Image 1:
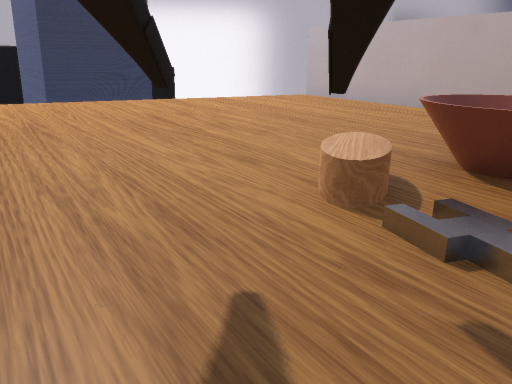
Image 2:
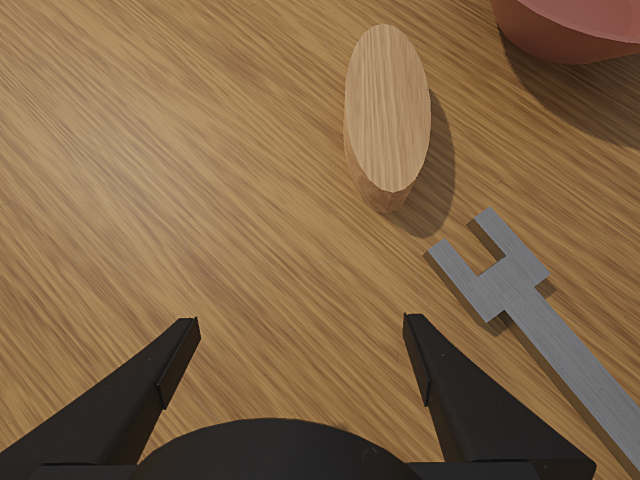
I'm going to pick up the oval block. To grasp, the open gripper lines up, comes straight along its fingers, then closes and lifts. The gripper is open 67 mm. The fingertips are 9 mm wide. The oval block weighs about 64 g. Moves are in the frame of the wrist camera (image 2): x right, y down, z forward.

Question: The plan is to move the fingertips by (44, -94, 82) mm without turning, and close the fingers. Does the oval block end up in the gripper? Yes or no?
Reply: Yes
